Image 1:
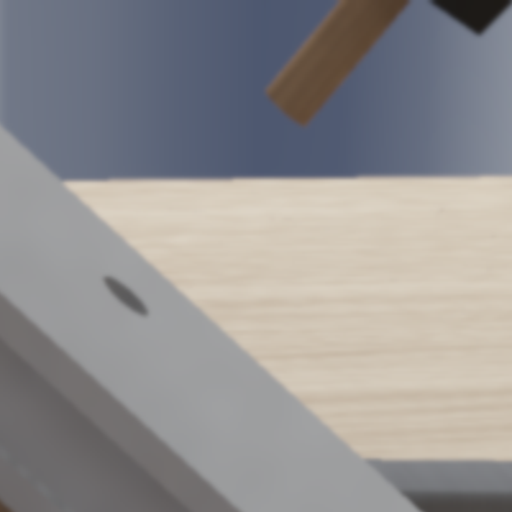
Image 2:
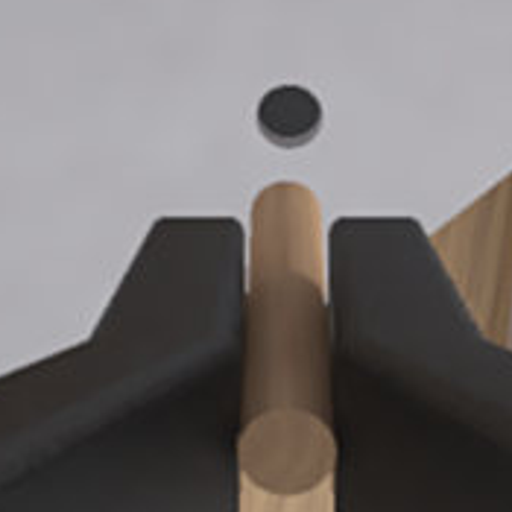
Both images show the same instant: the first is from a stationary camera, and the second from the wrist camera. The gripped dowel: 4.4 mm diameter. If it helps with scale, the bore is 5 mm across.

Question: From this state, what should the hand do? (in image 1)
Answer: It's lined up and straight, so guide it straight in.

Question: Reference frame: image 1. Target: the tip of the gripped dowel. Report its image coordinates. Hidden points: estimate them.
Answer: x=285, y=108

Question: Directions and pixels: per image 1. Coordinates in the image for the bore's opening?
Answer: x=126, y=296

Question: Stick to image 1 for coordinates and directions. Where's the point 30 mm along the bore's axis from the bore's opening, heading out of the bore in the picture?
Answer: x=351, y=27

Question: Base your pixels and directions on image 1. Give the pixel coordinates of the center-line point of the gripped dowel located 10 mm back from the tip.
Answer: x=363, y=15

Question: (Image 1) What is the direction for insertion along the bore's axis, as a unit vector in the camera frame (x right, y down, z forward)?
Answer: [-0.65, 0.67, 0.35]

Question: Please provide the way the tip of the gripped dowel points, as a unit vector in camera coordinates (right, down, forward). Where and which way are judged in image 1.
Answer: [-0.65, 0.67, 0.35]

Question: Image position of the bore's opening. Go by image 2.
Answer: x=289, y=116

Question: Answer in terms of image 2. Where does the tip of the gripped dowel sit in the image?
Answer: x=286, y=214

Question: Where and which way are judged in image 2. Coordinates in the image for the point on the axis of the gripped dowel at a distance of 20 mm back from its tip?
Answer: x=286, y=345

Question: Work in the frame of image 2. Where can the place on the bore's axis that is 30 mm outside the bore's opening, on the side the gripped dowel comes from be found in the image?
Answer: x=290, y=265

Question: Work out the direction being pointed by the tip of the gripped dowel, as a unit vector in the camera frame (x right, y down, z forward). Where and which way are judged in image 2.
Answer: [0.00, -0.37, 0.93]

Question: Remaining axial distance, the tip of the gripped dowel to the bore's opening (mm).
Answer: 21.4 mm

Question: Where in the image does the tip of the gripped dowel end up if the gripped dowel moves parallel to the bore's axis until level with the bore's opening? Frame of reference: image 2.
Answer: x=286, y=116

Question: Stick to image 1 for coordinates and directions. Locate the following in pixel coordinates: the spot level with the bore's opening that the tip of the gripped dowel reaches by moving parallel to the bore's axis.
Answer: x=127, y=297
